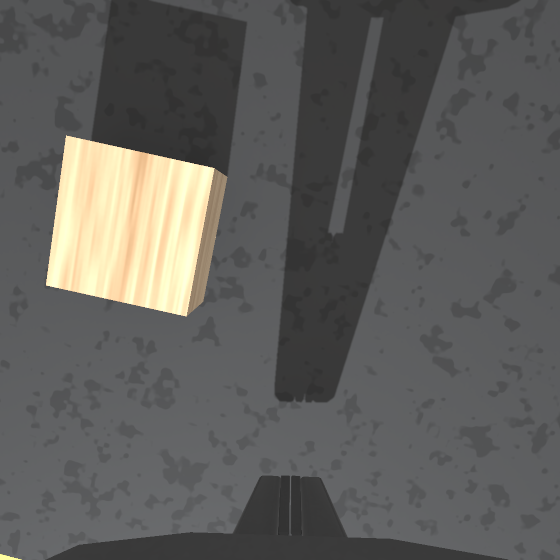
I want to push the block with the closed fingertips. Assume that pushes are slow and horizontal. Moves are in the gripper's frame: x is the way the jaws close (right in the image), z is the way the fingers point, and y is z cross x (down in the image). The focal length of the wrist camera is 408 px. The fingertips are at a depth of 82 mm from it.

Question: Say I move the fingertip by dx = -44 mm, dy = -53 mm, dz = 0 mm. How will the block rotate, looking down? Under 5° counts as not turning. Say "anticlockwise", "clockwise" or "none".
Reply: clockwise
